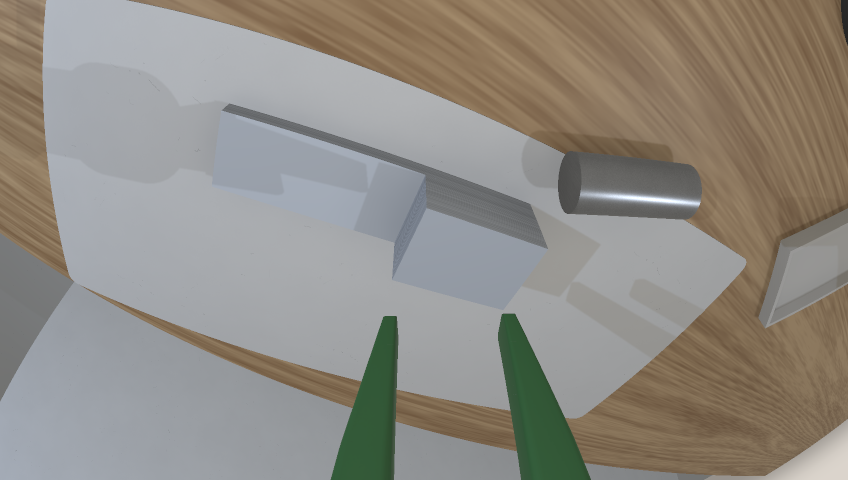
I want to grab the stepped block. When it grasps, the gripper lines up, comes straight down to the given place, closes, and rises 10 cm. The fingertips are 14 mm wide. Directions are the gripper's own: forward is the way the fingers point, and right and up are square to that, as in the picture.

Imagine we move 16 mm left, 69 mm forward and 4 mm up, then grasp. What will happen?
A finger hits the stepped block on the way in.

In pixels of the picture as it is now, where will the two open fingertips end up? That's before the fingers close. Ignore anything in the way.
(368, 208) and (443, 207)
